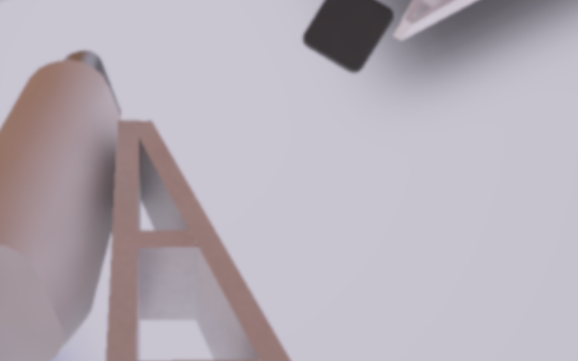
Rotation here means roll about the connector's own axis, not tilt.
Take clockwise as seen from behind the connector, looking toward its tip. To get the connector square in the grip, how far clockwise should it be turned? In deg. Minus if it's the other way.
18
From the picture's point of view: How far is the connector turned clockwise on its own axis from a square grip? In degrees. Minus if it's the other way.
-18
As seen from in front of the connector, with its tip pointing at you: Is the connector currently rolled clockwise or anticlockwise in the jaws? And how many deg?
clockwise, 18 degrees
